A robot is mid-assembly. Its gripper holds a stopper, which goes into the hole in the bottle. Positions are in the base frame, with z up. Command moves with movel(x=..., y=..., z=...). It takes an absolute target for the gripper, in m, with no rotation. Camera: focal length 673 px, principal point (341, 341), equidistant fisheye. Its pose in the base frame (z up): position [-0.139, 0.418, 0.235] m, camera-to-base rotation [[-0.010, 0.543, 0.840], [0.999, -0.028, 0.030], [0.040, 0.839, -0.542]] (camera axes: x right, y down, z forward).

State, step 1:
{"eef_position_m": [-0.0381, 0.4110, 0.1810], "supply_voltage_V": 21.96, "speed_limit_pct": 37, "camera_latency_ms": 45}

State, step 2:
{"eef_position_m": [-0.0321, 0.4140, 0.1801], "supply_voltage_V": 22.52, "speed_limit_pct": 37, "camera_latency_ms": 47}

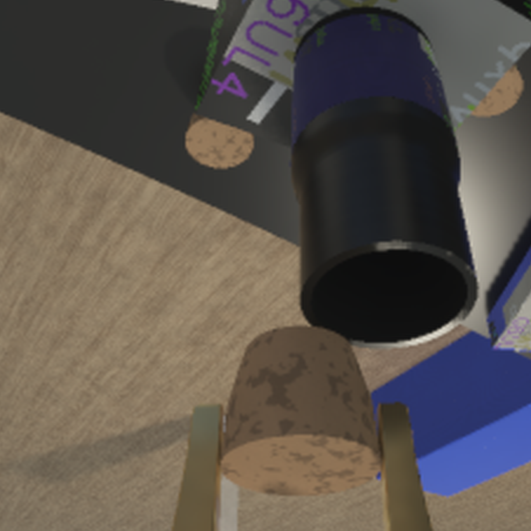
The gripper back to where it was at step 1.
movel(x=-0.0381, y=0.4110, z=0.1810)
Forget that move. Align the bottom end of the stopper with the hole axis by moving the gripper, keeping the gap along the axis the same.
movel(x=-0.0475, y=0.4302, z=0.1801)
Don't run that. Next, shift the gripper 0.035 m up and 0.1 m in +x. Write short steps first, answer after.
Now at [-0.0321, 0.4140, 0.1801]
Move by [0.1000, 0.0000, 0.0350]
x: -0.0321 + 0.1000 = 0.0679
y: 0.4140 + 0.0000 = 0.4140
z: 0.1801 + 0.0350 = 0.2151
Answer: movel(x=0.0679, y=0.4140, z=0.2151)
